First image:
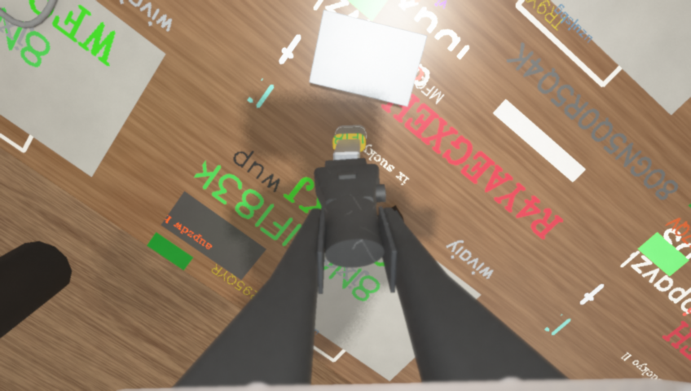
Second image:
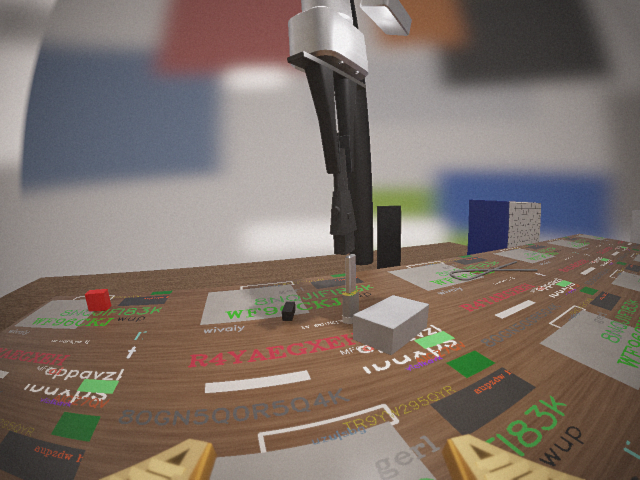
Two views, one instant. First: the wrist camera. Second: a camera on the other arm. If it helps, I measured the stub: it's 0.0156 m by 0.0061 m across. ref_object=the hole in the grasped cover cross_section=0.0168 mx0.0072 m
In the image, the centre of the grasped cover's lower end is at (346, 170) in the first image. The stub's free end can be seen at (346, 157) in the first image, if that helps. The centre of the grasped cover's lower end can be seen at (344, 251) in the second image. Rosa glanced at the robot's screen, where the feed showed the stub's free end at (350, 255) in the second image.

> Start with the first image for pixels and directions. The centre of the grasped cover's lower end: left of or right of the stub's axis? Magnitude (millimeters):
0 mm
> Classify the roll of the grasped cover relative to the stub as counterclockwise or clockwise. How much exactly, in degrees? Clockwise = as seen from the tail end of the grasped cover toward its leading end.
1.2 degrees counterclockwise
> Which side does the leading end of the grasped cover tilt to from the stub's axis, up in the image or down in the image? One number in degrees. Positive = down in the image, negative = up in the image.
0.3
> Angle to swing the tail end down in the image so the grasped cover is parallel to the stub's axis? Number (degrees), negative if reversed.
0.3
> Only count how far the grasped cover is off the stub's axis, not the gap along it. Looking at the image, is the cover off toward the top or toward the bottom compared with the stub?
It's off toward the bottom of the image.
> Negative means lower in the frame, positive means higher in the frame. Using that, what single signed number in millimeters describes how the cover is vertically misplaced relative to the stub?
-7 mm
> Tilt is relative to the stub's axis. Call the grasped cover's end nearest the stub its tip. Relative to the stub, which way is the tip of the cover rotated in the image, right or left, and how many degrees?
Left, 4.2 degrees
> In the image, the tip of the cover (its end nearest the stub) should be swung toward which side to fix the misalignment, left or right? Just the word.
right
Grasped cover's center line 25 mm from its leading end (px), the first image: (347, 182)
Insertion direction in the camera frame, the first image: [0.05, -0.32, 0.95]
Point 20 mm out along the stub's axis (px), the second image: (350, 236)
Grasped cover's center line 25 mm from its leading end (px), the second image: (343, 228)
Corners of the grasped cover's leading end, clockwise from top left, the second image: (333, 254), (343, 248), (355, 249), (345, 255)
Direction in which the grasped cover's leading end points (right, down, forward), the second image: [0.07, 0.97, 0.22]
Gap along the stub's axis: 3 mm
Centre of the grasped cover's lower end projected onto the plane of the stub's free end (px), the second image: (344, 254)
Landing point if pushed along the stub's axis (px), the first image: (346, 169)
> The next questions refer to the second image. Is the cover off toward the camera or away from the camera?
away from the camera
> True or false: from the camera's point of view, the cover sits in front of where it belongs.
False
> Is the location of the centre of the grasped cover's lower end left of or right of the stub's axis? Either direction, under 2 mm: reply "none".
Left
